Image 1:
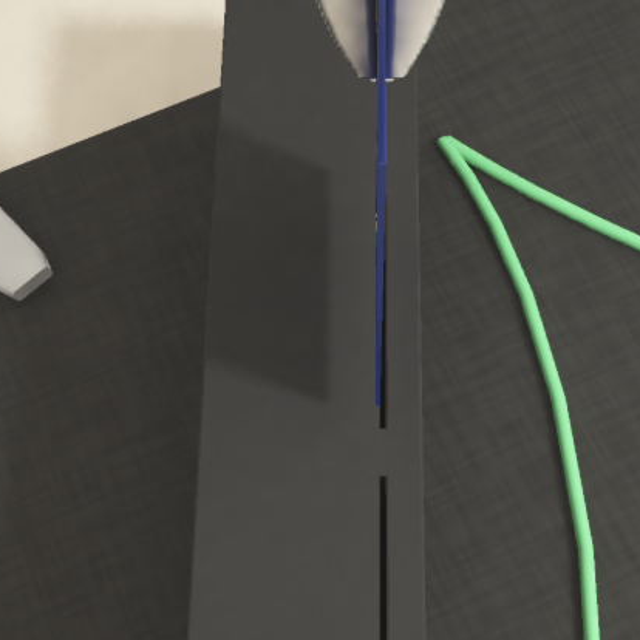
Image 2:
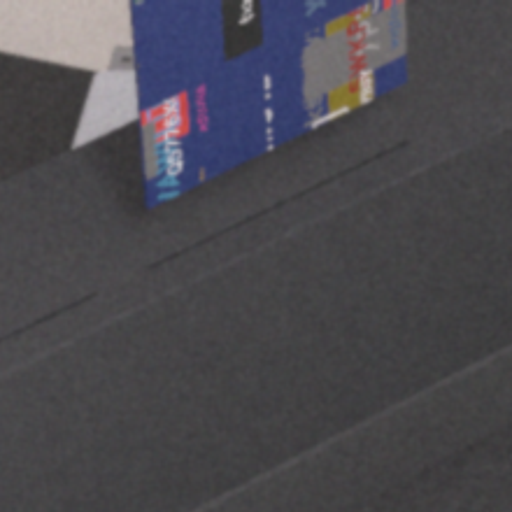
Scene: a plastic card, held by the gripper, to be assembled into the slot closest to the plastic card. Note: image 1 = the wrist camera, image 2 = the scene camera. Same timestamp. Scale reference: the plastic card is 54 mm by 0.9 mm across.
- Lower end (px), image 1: [377, 280]
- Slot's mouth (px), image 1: [382, 306]
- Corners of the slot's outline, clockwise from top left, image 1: [379, 199], [385, 199], [385, 423], [379, 423]
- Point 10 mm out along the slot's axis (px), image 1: [382, 286]
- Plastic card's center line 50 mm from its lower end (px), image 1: [379, 139]
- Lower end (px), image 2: [278, 144]
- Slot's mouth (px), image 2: [278, 202]
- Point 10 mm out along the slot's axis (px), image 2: [276, 151]
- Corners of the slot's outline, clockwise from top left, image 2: [150, 262], [398, 141], [403, 144], [155, 266]
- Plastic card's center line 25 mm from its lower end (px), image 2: [271, 12]
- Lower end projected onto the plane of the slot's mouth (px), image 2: [280, 197]
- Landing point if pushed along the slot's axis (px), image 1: [377, 301]
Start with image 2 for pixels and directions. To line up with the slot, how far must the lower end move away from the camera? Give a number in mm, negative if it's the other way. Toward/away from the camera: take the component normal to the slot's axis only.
-1.5
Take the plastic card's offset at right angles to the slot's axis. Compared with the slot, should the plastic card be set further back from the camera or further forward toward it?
Further forward
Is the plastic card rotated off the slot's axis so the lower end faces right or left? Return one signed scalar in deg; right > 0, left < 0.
0
